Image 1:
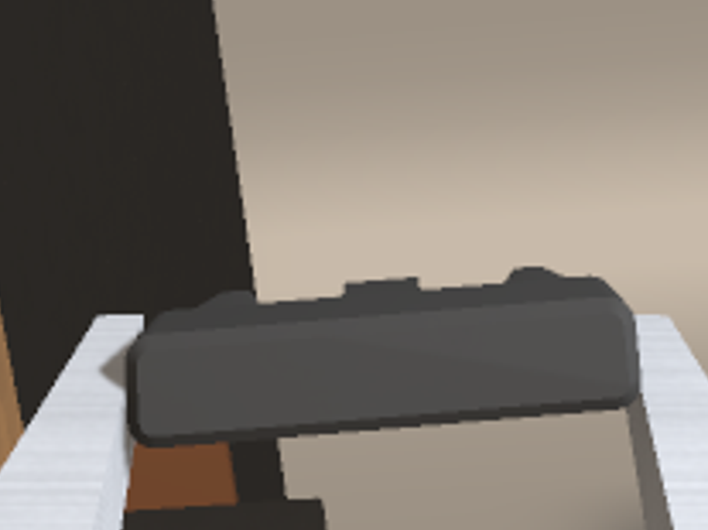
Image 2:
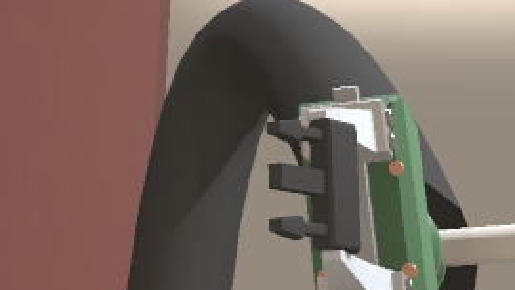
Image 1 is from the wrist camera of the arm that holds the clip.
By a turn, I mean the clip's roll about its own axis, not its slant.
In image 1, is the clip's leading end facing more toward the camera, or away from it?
Away
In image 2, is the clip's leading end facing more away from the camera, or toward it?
Toward
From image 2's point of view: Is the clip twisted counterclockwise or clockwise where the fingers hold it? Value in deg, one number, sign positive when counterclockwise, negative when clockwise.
-5
